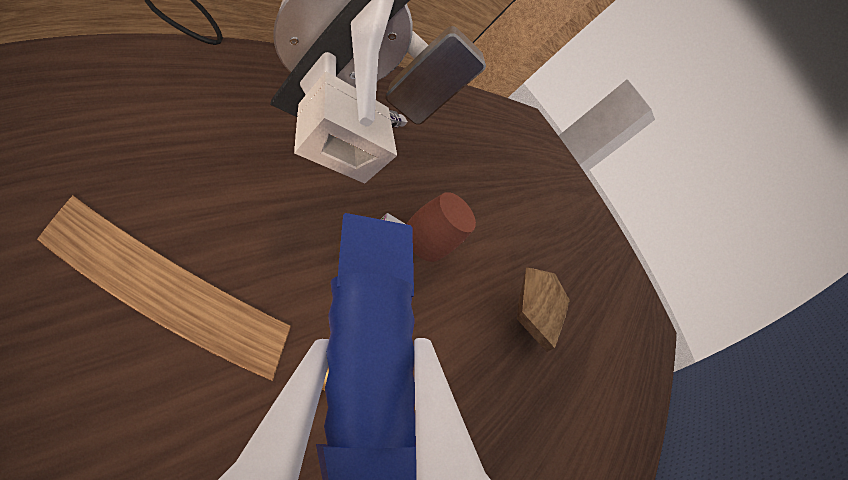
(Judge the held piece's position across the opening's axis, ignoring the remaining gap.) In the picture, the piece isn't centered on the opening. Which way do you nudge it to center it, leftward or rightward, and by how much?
Leftward, 7 mm
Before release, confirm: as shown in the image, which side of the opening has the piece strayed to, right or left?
Right
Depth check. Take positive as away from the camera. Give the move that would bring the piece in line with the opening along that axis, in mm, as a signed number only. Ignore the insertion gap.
+5
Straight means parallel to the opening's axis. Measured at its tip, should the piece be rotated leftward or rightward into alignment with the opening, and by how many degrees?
Leftward, 8°
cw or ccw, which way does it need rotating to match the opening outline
cw
